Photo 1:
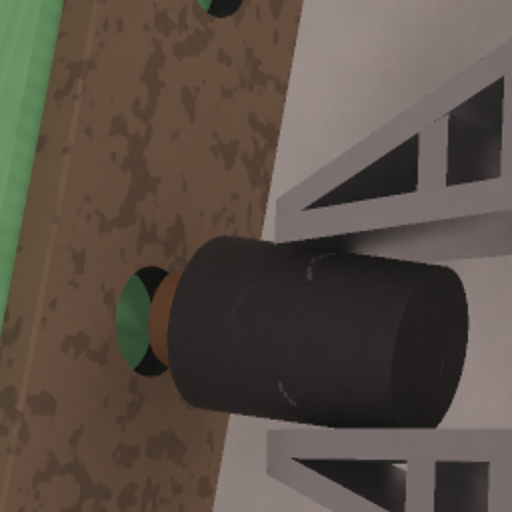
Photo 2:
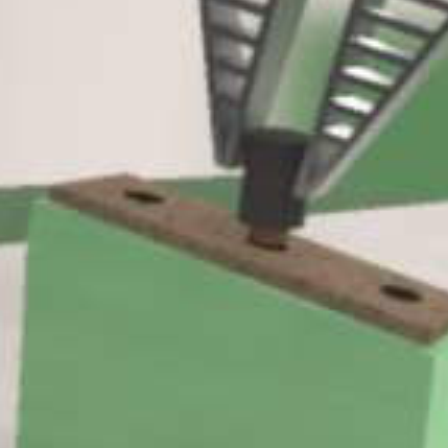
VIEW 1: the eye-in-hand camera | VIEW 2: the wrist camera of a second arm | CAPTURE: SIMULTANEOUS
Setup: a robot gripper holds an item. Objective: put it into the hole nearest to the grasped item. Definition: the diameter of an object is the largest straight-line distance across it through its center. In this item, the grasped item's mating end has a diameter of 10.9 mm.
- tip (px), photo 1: [176, 317]
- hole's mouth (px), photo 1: [151, 321]
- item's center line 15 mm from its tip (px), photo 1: [297, 334]
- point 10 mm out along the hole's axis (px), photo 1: [226, 322]
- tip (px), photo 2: [269, 238]
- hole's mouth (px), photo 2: [267, 243]
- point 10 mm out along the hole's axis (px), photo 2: [275, 209]
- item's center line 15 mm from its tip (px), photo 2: [274, 186]
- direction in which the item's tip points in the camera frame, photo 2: [-0.14, 0.95, 0.27]
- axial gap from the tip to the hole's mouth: 2 mm
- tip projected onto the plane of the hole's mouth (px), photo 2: [267, 245]
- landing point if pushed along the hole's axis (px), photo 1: [161, 317]

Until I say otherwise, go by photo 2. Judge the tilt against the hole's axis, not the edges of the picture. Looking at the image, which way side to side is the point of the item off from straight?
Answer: Right

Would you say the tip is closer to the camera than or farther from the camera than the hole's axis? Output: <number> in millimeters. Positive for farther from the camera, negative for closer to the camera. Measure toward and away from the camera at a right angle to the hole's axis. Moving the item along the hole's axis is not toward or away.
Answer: -2

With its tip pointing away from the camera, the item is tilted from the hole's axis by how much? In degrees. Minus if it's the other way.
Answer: 3

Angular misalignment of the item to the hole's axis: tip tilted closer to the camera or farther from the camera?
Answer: farther

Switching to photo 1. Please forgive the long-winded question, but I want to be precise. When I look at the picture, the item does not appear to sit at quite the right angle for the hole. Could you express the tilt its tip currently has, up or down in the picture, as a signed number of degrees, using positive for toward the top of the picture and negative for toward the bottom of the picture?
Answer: +7°

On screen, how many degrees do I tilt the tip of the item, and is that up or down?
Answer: 7°, down
